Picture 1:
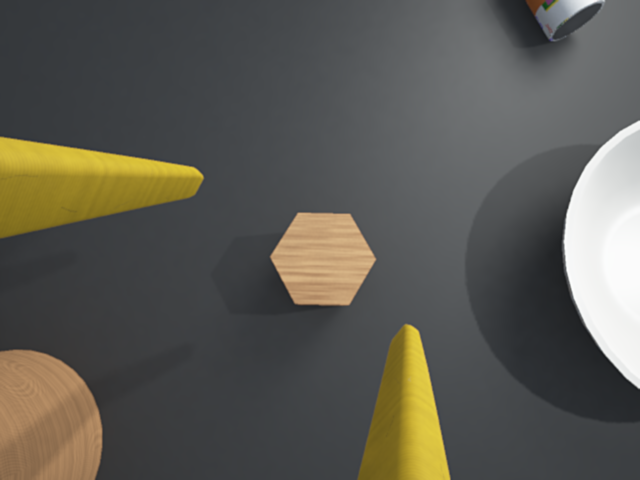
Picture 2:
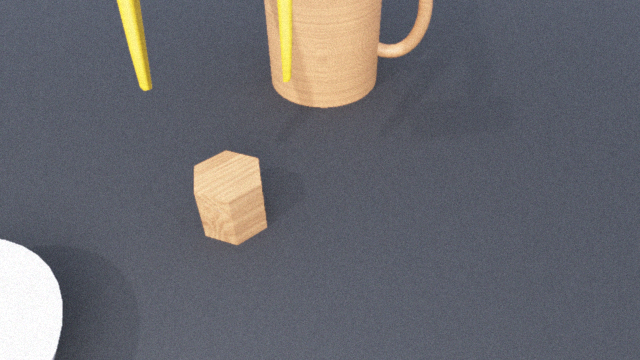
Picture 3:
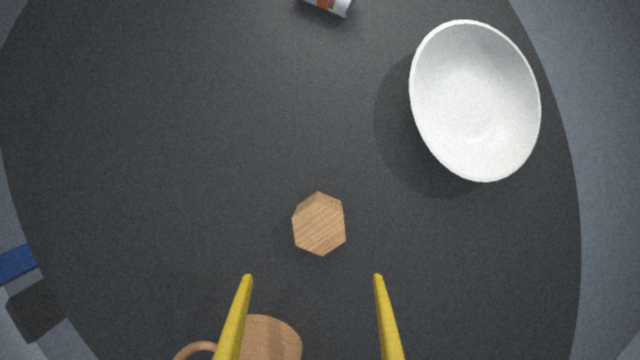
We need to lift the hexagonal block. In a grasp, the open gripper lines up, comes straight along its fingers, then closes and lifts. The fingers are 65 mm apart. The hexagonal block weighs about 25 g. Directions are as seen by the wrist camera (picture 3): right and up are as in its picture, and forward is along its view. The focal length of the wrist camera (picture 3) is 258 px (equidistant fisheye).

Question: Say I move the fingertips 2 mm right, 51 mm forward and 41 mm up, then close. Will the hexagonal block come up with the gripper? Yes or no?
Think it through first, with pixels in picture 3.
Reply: Open fingertips: [270, 197] and [362, 195]
Their height above the table: 32 mm
Way in: clear.
The fingers overlap it by 7 mm from their tips.
They meet a corner or a slope.
That's too steep for friction to hold.
Answer: No
